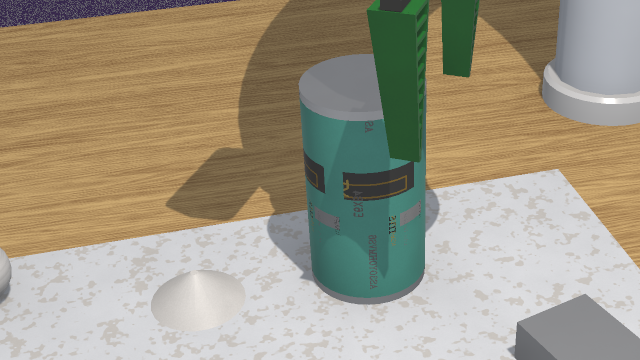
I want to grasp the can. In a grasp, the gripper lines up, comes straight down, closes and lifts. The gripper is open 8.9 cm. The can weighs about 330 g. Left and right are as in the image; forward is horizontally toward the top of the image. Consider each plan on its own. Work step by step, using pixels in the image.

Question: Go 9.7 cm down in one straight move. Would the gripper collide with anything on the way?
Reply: Path of the gripper's tip: (432, 113) to (431, 264)
Height above the table: 10.9 cm to 1.3 cm
After 7.0 cm, the body of the gripper hits the can at (303, 74).
Answer: Yes

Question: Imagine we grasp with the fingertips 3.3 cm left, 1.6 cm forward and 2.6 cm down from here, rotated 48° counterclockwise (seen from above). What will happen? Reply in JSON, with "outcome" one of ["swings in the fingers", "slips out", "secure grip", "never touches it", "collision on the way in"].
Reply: Open fingertips: (331, 110) and (410, 182)
Their height above the table: 8.4 cm
Way in: clear.
The fingers overlap it by 3.8 cm from their tips.
Width at the pads: 6.5 cm
Once gripped, the pads press on it head-on.
Weight: about 330 g
Center of mass: (365, 180), 0.3 cm horizontally from the middle of where it's gripped
The pads can hold that.
Answer: {"outcome": "secure grip"}

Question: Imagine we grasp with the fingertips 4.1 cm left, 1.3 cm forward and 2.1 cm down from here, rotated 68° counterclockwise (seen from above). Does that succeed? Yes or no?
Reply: Open fingertips: (293, 114) and (417, 167)
Their height above the table: 8.9 cm
Way in: clear.
The fingers overlap it by 3.3 cm from their tips.
Width at the pads: 6.5 cm
Once gripped, the pads press on it head-on.
Weight: about 330 g
Center of mass: (365, 180), 0.6 cm horizontally from the middle of where it's gripped
The pads can hold that.
Answer: Yes

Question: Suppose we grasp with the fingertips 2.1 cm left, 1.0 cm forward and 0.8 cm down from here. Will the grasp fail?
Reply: Open fingertips: (362, 163) and (416, 83)
Their height above the table: 10.1 cm
Way in: clear.
The fingers overlap it by 2.1 cm from their tips.
Width at the pads: 6.3 cm
Once gripped, the pads press on it about 15° from head-on.
Weight: about 330 g
Center of mass: (365, 180), 1.5 cm horizontally from the middle of where it's gripped
The pads can hold that.
Answer: No.

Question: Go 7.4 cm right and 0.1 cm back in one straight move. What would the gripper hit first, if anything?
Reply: Path of the gripper's tip: (432, 113) to (580, 107)
Height above the table: 10.9 cm to 10.9 cm
Nothing is in the way.
Answer: Nothing
